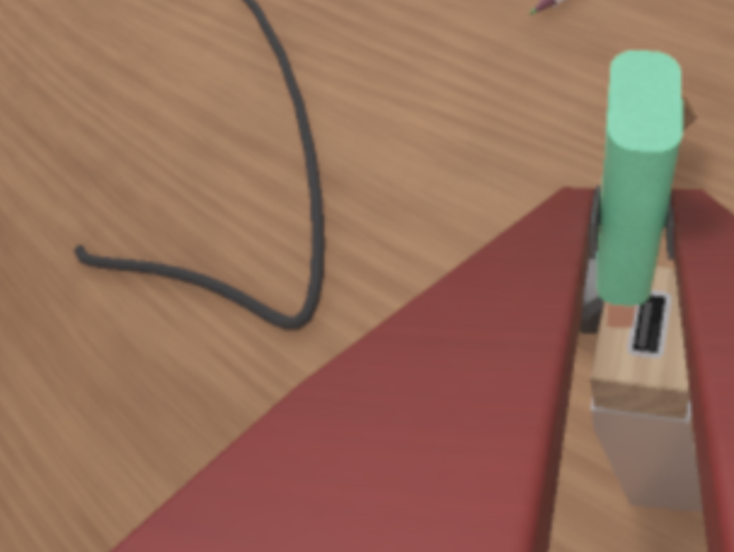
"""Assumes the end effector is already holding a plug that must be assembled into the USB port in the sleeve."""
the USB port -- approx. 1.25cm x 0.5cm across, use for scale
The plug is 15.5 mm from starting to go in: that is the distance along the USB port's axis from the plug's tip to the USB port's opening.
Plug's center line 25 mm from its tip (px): [629, 220]
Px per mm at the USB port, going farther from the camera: 4.7
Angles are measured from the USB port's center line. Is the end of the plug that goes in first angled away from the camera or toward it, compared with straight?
away
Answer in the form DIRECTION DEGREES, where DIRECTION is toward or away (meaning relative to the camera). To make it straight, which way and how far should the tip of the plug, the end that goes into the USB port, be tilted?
toward 2.3
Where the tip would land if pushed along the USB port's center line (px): [622, 336]
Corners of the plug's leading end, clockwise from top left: [608, 265], [633, 267], [632, 328], [606, 327]
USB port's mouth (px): [649, 323]
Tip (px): [620, 296]
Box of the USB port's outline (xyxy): [631, 293, 666, 354]
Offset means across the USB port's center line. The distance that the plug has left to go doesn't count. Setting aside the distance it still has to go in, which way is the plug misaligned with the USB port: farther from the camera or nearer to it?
Nearer
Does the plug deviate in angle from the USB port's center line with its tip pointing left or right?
Left
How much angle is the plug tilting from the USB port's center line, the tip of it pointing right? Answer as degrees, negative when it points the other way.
-4.6
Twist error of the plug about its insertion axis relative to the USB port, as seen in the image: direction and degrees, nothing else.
counterclockwise 7.8°
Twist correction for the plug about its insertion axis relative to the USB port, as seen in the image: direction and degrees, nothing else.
clockwise 7.8°
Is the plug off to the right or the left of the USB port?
It's off to the left.
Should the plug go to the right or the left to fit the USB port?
It should go to the right.
